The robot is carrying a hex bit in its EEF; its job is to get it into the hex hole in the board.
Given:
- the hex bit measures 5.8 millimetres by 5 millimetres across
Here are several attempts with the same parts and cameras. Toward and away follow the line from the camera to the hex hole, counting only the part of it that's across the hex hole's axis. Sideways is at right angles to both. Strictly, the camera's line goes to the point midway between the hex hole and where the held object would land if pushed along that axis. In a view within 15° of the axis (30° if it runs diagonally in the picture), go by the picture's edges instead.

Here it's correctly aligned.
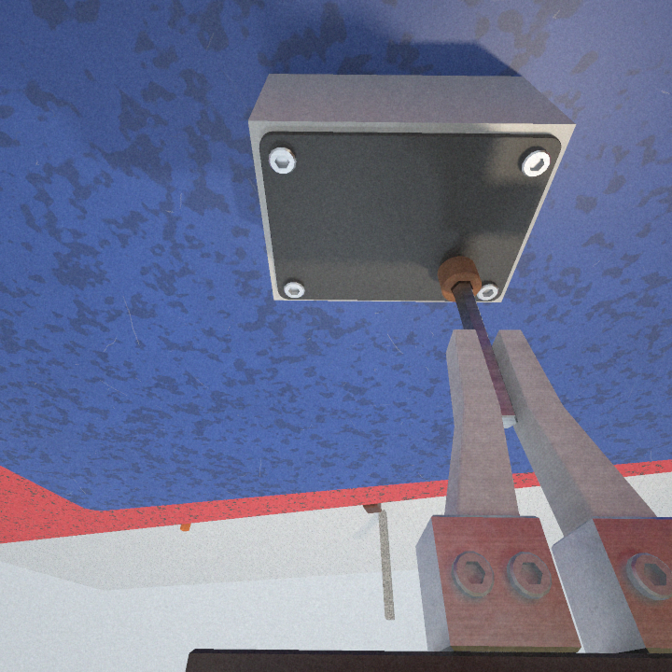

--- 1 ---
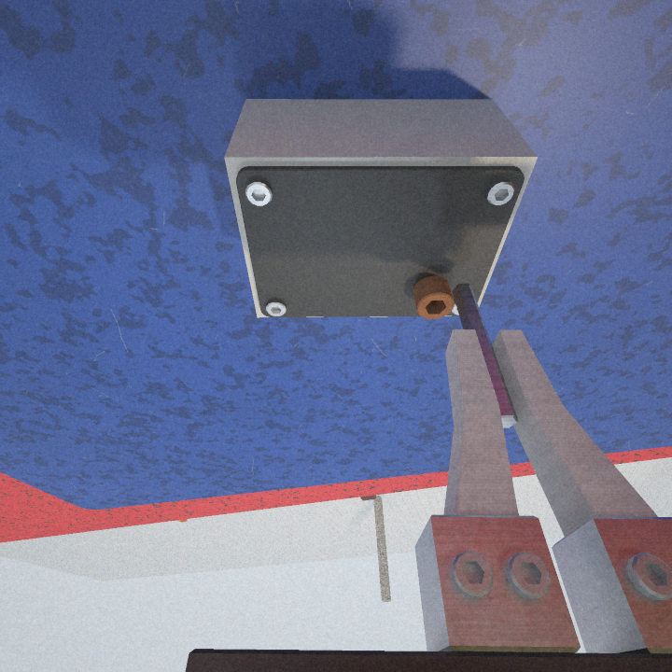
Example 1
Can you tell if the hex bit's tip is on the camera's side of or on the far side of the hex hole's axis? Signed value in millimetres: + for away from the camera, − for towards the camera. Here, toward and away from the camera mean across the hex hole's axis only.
-4.4
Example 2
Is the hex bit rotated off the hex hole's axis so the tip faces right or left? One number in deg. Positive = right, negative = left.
1

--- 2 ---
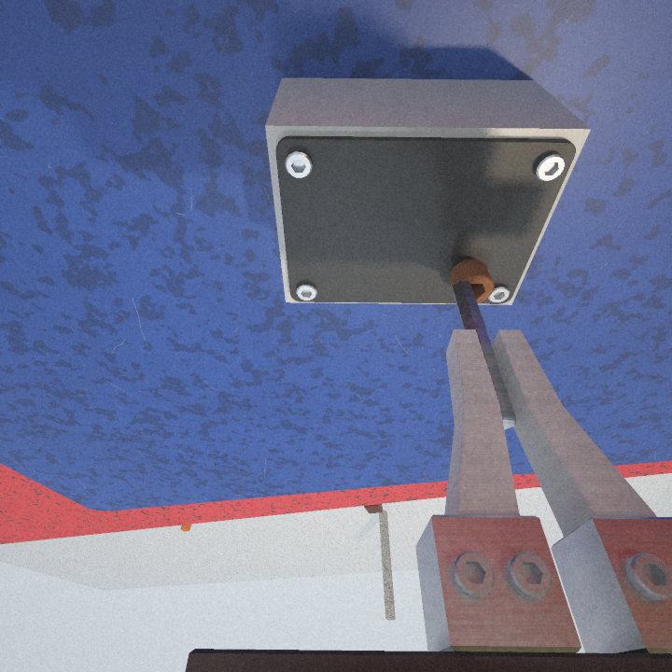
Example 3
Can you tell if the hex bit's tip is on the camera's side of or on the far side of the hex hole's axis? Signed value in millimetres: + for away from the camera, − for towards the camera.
-3.7

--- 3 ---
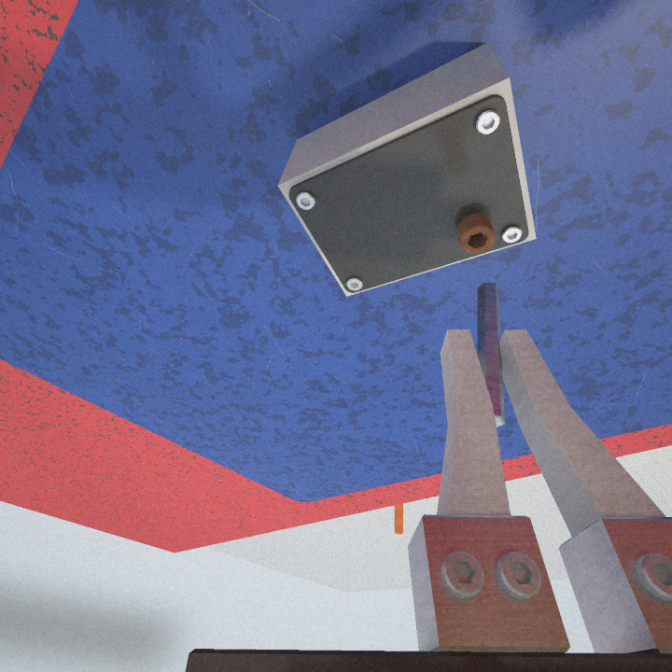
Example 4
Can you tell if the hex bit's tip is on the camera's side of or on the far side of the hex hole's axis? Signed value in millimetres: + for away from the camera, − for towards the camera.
-3.0
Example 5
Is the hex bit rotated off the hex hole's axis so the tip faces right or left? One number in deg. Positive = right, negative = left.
7

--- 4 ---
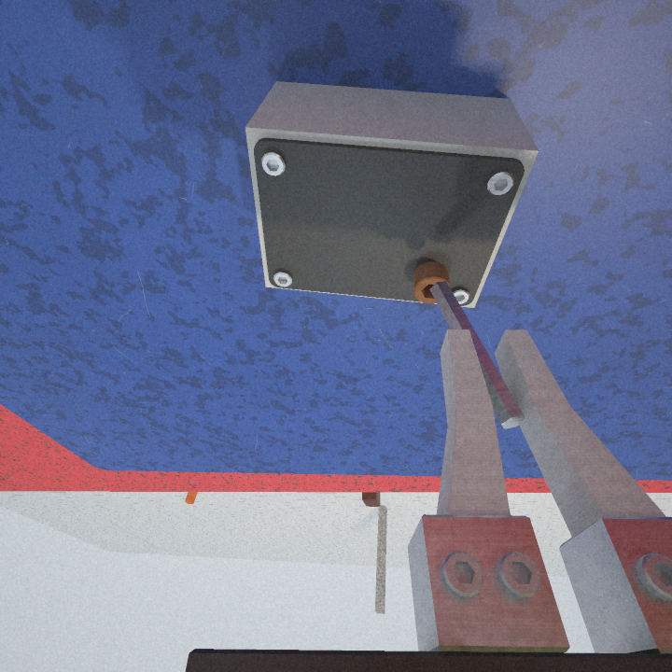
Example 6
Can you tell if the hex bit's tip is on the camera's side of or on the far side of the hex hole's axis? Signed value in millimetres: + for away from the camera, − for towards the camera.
-8.6
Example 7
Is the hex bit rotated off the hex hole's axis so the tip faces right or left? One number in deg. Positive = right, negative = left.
-17

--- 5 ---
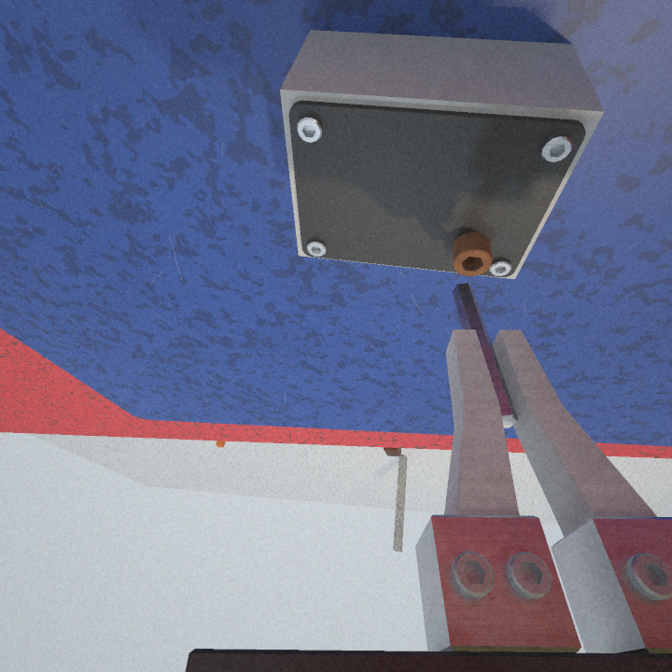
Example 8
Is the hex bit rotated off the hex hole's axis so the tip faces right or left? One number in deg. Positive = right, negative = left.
-10

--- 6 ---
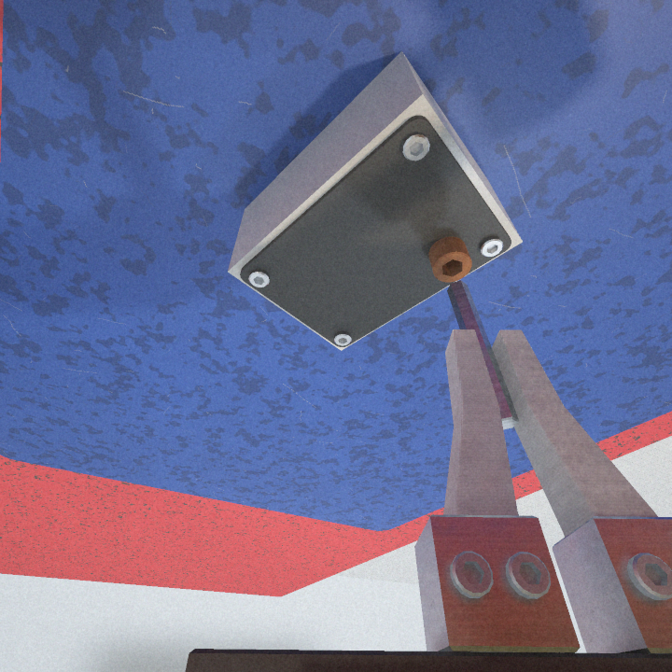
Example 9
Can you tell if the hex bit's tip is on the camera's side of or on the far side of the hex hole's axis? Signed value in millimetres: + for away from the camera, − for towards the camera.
1.6
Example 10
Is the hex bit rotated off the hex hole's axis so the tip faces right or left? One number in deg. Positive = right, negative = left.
-1

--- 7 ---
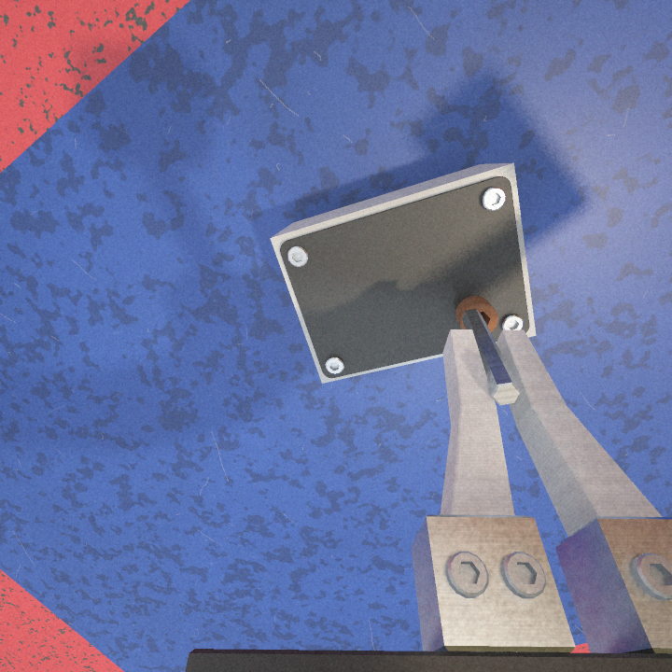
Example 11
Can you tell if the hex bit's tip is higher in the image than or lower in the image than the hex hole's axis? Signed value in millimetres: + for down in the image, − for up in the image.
-2.3
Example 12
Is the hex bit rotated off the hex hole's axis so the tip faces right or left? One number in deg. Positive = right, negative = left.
3
